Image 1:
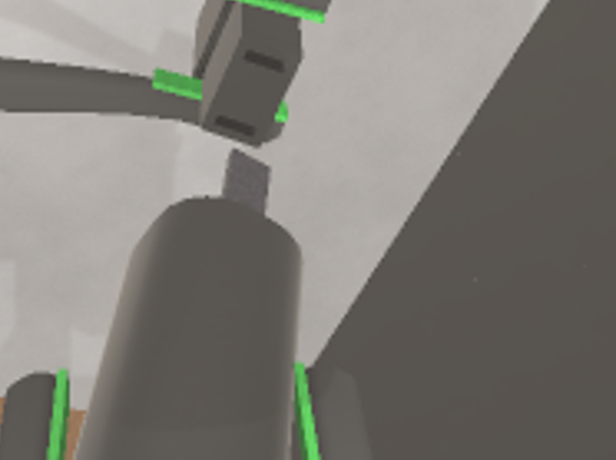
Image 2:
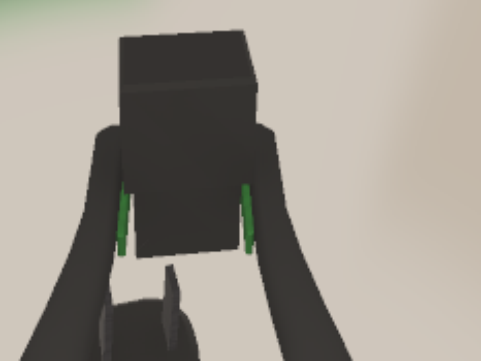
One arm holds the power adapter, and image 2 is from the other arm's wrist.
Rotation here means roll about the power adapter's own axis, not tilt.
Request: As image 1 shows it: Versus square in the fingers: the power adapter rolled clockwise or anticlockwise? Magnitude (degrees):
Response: 30.1 deg clockwise
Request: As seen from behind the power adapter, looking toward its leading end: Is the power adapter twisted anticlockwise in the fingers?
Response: No
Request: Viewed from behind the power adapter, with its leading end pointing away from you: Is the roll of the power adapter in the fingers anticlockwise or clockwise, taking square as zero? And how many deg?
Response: 30.1 deg clockwise
